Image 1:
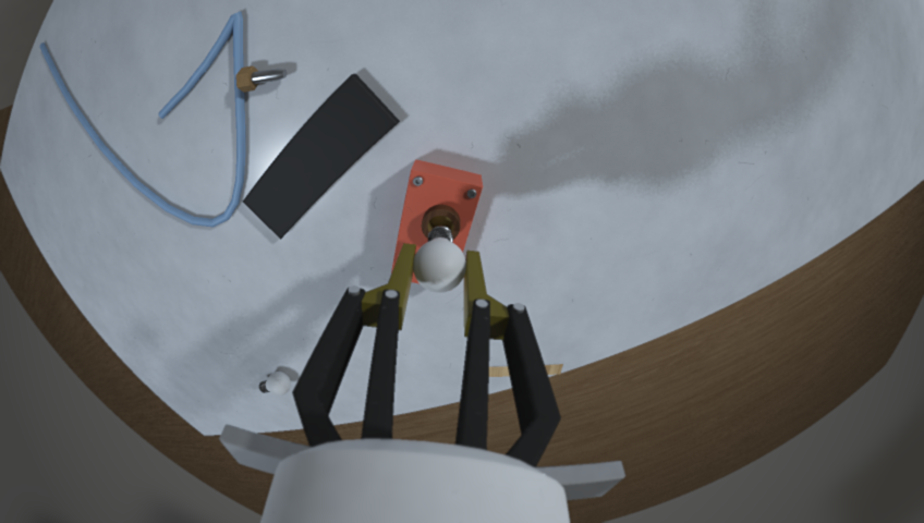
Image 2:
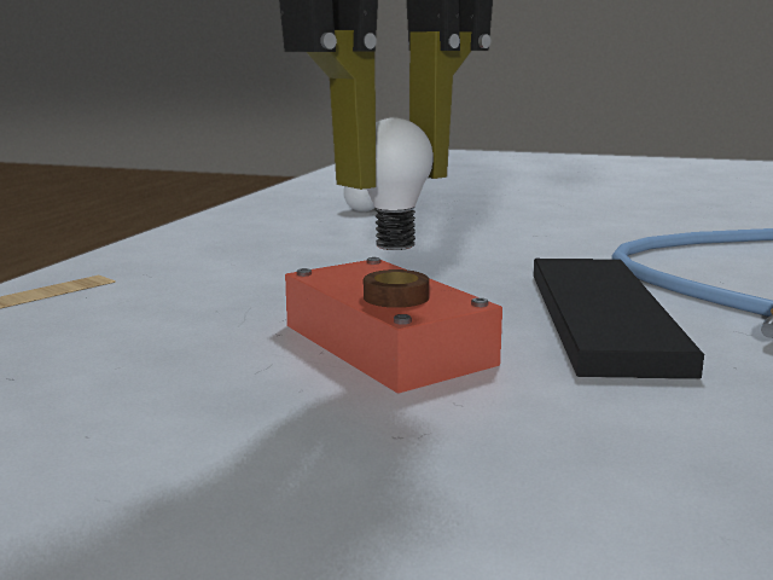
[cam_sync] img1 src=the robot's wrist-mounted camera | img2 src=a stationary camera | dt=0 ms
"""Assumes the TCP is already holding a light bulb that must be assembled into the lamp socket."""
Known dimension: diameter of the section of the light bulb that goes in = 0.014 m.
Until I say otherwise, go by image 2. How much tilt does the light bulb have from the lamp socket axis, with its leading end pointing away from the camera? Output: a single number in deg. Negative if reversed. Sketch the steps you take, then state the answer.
If it were straight, the light bulb would be seen about 76° from end-on
It's seen about 75° from end-on
Its tail end leans 76 - 75 = 1° towards the camera, so its leading end points away from the camera
So: 1
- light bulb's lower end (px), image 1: (440, 236)
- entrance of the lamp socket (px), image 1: (440, 227)
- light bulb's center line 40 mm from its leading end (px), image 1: (439, 277)
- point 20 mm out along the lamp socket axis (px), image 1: (438, 244)
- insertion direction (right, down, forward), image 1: [0.00, -0.53, 0.85]
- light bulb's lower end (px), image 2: (395, 245)
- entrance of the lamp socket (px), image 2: (396, 277)
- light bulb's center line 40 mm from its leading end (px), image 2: (393, 127)
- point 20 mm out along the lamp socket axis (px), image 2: (396, 221)
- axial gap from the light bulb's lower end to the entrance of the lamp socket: 11.9 mm
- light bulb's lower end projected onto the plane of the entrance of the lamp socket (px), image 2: (395, 278)
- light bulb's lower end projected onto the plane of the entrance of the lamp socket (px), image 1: (441, 226)
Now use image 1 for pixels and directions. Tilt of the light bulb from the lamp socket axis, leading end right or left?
left
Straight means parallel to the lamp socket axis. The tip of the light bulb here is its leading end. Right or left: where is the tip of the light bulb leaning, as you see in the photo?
left
